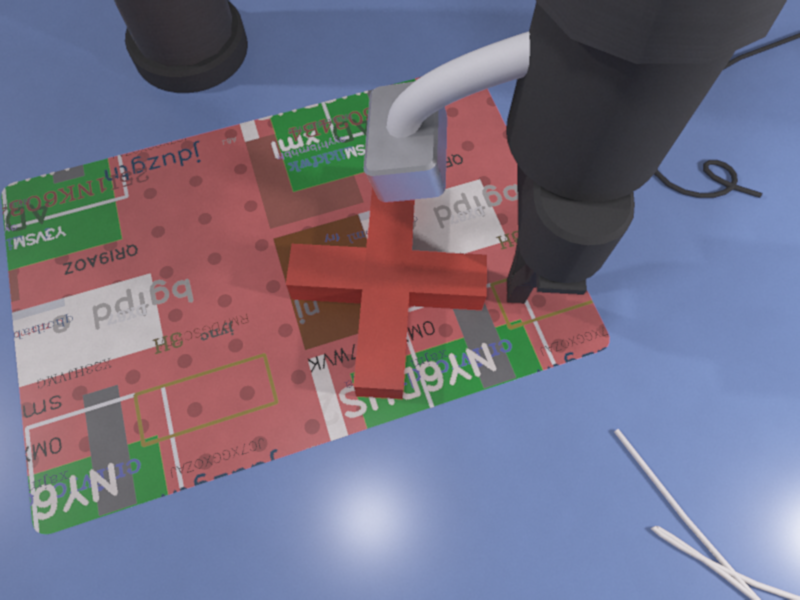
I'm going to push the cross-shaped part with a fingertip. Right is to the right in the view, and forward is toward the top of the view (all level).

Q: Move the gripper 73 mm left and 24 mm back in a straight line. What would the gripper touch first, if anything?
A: The cross-shaped part
